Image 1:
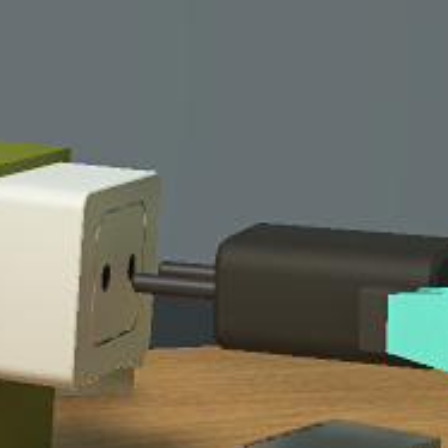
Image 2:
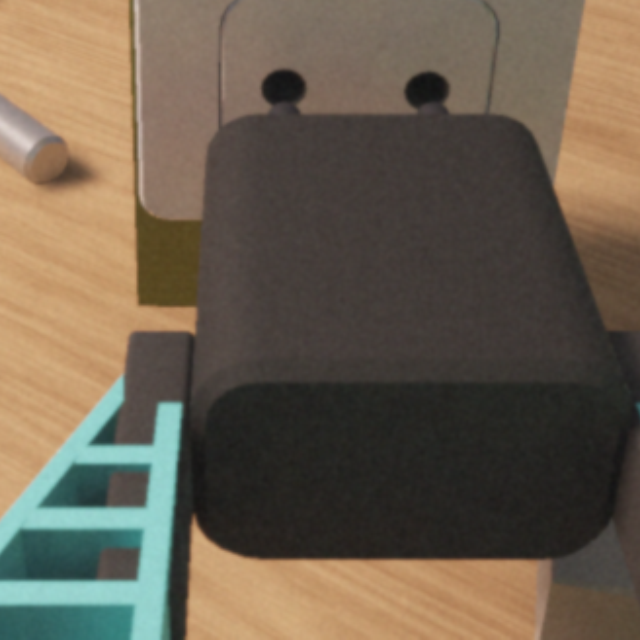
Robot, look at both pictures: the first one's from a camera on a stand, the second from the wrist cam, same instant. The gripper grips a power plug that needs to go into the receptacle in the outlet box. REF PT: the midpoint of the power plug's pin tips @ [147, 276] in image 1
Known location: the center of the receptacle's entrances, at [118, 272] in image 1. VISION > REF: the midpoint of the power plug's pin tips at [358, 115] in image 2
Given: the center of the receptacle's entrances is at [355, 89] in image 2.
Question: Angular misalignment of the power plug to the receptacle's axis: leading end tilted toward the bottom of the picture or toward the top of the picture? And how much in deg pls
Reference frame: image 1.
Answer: Down, 2 degrees
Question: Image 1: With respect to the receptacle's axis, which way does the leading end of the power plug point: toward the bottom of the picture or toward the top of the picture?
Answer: Down
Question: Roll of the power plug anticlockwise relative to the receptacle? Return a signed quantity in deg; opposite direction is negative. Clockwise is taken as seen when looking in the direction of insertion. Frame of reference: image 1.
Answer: 1
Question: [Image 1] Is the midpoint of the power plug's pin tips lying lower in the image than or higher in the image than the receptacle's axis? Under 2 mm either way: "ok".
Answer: ok
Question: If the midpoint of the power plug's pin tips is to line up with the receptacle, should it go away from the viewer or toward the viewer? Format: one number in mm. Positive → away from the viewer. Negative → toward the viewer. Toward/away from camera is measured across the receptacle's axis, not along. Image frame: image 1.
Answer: 0
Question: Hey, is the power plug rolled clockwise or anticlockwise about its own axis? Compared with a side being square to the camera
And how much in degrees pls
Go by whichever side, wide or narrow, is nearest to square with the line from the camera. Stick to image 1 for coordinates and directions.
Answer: Anticlockwise, 9 degrees
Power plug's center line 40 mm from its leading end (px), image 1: [337, 293]
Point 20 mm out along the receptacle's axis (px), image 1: [211, 283]
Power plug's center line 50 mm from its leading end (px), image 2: [394, 374]
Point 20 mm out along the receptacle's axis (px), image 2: [366, 174]
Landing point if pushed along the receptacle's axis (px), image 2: [355, 90]
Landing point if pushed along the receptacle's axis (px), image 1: [118, 272]
